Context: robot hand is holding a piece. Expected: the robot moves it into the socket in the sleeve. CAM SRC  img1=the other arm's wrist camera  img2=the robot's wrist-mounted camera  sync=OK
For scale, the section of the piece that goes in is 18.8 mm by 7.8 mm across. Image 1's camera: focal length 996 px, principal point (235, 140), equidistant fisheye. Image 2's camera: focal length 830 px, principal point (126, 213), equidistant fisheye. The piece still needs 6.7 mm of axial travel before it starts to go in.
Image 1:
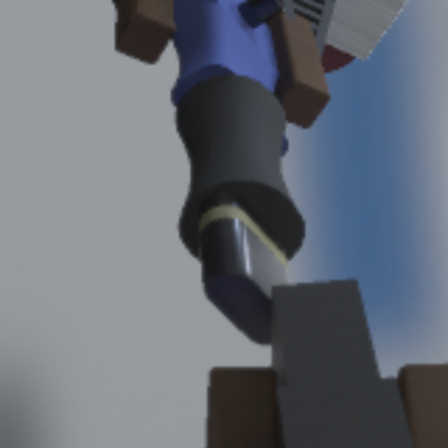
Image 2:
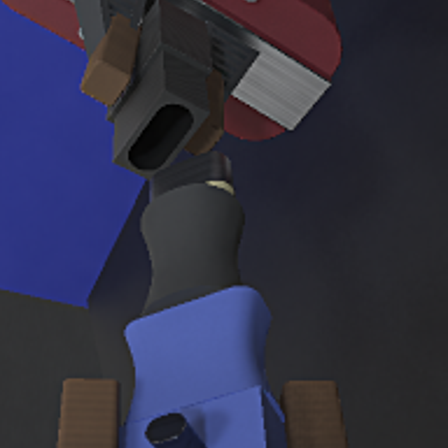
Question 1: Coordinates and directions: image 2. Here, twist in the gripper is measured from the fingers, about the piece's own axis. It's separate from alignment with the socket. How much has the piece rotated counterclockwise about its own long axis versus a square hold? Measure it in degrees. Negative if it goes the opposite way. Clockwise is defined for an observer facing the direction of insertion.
27
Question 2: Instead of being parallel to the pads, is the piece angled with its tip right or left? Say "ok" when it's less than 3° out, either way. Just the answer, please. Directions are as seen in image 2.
ok
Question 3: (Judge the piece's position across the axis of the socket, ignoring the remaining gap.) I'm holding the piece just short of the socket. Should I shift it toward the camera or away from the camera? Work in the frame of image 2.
I should shift it toward the camera.
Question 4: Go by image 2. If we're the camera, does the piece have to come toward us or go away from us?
toward us
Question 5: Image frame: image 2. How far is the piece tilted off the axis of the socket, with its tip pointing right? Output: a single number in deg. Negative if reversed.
1
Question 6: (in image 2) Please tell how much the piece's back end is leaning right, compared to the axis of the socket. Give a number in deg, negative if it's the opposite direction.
-1
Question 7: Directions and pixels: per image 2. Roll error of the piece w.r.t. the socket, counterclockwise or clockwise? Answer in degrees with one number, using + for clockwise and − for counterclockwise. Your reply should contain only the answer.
32
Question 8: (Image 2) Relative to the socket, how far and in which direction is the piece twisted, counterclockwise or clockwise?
It's twisted 32° clockwise.
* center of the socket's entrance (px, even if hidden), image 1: (311, 337)
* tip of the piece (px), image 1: (250, 311)
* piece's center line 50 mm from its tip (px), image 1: (229, 111)
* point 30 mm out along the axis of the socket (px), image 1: (285, 200)
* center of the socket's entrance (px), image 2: (160, 138)
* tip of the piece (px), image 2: (190, 173)
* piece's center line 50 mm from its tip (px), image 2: (198, 340)
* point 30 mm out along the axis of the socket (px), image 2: (162, 224)
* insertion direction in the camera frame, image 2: [0.02, -0.63, 0.77]
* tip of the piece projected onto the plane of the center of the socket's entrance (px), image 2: (188, 155)
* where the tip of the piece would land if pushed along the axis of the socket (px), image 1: (255, 345)
